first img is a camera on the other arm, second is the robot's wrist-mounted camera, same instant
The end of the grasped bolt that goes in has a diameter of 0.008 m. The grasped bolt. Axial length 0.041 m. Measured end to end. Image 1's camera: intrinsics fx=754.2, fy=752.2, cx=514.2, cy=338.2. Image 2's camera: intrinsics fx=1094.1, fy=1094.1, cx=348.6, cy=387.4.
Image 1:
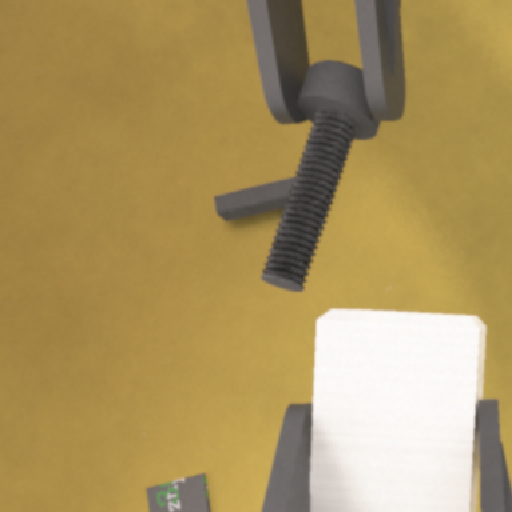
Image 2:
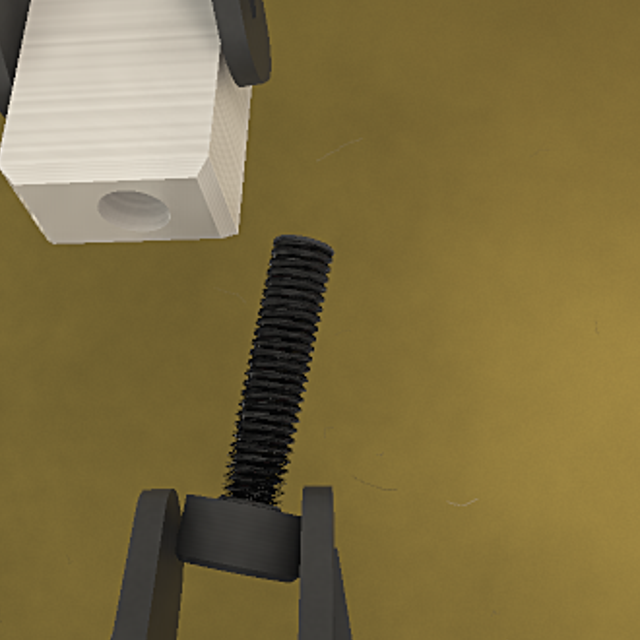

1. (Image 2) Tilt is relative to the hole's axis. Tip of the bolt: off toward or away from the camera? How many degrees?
Toward, 17°
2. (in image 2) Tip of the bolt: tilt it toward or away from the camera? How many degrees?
Away, 17°
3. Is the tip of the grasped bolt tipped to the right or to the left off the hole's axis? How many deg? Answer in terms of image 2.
Right, 7°
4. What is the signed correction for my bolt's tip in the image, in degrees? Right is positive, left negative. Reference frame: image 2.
-7°
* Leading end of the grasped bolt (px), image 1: [281, 284]
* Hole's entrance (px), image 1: [397, 312]
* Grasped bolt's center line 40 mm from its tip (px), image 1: [348, 86]
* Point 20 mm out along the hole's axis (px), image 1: [403, 195]
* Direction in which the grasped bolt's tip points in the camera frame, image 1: [-0.25, 0.95, -0.20]
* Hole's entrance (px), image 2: [134, 211]
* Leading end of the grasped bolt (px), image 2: [304, 244]
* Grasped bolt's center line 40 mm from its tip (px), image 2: [237, 563]
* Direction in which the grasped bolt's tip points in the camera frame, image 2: [0.19, -0.97, 0.15]
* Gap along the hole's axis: 4 mm
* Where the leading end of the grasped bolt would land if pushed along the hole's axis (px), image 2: [305, 220]
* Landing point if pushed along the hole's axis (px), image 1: [280, 305]
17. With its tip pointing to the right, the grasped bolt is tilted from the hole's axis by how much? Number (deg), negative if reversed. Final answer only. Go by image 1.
-14
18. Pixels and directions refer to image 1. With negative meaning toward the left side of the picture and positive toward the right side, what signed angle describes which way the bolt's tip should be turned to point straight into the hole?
+14°
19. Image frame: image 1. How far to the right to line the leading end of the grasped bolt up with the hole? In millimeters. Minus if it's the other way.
20
